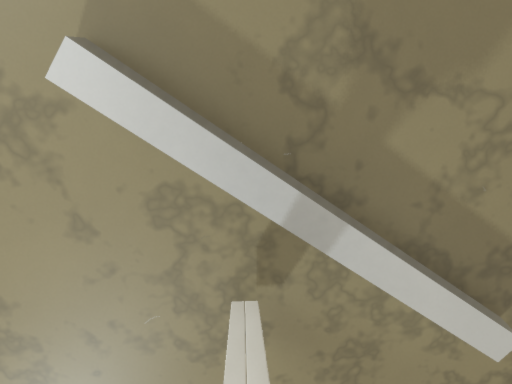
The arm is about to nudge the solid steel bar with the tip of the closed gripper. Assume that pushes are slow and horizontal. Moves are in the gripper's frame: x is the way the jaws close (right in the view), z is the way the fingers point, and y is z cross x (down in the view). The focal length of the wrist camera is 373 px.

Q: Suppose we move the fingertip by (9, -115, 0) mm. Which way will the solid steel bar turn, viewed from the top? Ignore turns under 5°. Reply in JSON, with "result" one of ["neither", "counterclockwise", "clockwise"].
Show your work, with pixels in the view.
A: The push goes from (245, 321) to (262, 61).
In the view, it goes mostly up.
The center of mass is at (319, 222). Projected to the push's height, it's at (321, 226).
The push's line passes left of the center of mass.
Pushing up, left of the center of mass, turns it clockwise.
Answer: {"result": "clockwise"}
